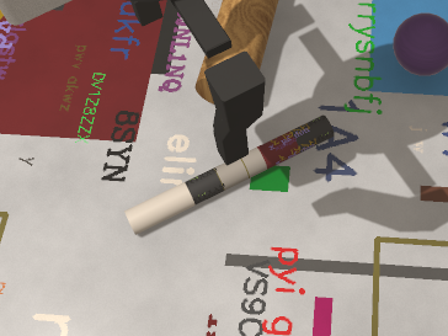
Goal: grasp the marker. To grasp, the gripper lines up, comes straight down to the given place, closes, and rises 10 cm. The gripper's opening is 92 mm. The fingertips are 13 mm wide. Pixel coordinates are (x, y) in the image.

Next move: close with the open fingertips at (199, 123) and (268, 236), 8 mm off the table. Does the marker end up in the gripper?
Yes
